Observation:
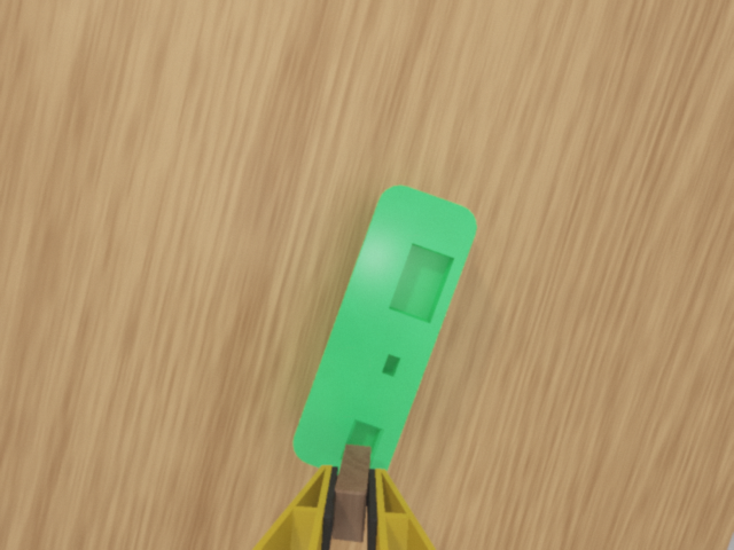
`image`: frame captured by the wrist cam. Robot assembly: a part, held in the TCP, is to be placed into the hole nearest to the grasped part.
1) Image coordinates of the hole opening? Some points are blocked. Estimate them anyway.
x=361, y=445
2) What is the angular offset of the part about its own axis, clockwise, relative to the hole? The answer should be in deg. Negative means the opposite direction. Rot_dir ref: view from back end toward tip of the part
-16
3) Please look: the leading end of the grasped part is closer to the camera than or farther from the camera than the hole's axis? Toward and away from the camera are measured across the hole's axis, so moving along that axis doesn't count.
Farther
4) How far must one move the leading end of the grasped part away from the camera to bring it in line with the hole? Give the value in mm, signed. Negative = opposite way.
-3
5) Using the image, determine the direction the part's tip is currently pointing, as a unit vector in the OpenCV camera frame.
[0.08, -0.03, 1.00]
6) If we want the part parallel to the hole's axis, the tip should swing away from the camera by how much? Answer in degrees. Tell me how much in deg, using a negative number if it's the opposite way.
-1
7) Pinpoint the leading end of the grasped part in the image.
x=357, y=464
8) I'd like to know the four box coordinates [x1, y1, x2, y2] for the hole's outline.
[342, 422, 380, 468]
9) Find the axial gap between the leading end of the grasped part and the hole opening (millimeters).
10
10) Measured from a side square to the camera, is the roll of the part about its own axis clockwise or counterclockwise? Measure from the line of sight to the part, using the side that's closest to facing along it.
Counterclockwise
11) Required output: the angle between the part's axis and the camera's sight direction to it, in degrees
29
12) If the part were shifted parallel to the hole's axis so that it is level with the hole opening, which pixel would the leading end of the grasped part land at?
x=358, y=452
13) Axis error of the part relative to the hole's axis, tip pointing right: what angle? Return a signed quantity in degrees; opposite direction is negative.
3
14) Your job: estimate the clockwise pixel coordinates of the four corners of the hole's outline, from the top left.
x=356, y=422, x=380, y=431, x=366, y=468, x=342, y=459
